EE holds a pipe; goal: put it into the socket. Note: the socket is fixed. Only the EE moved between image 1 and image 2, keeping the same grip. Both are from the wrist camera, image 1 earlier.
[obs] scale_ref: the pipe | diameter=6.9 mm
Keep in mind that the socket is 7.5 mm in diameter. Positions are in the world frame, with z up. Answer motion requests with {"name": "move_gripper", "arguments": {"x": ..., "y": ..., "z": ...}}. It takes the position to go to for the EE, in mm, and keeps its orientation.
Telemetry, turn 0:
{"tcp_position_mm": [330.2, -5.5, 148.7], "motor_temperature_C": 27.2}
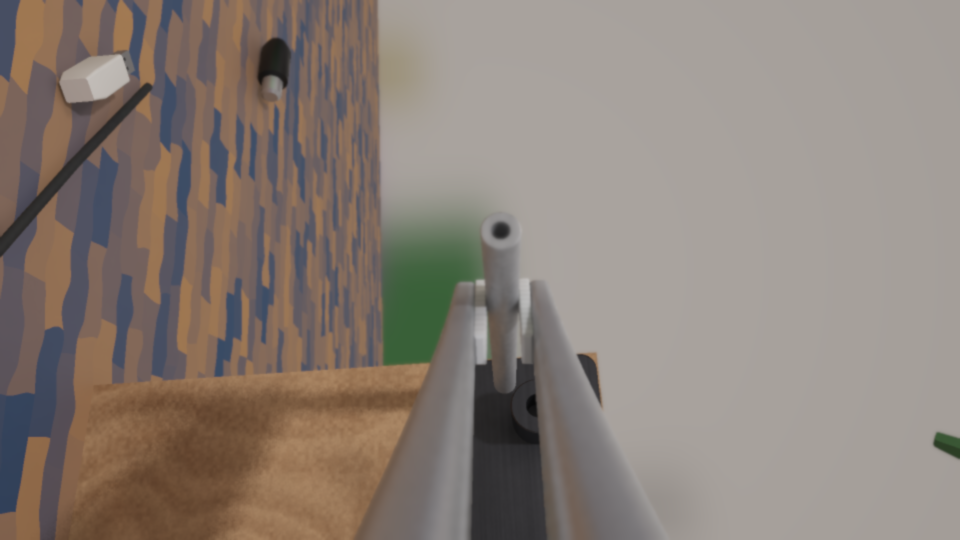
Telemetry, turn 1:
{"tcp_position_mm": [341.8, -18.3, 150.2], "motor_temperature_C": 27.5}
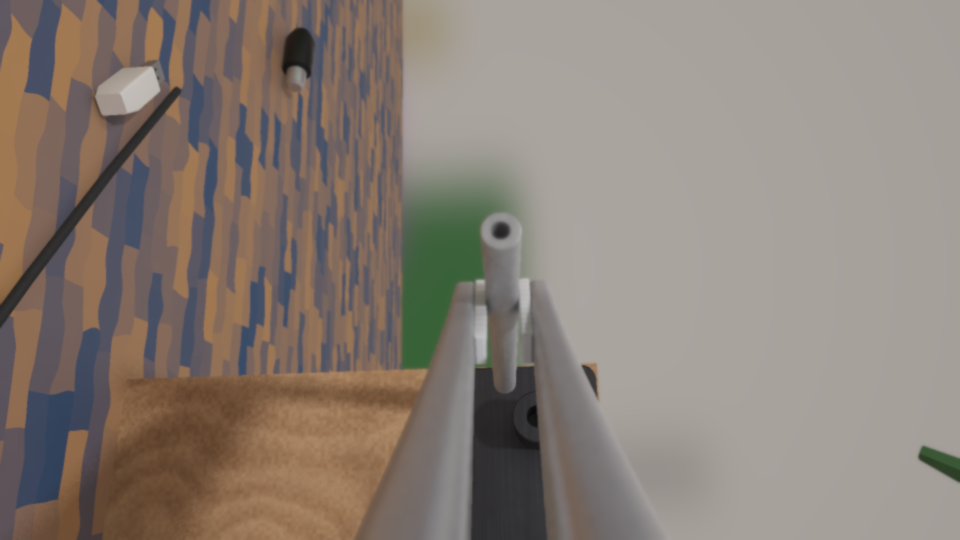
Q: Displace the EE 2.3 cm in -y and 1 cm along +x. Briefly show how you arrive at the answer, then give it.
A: Now at [341.8, -18.3, 150.2]
Move by [10.0, -23.0, 0.0]
x: 341.8 + 10.0 = 351.8
y: -18.3 - 23.0 = -41.3
z: 150.2 + 0.0 = 150.2
Answer: {"name": "move_gripper", "arguments": {"x": 351.8, "y": -41.3, "z": 150.2}}
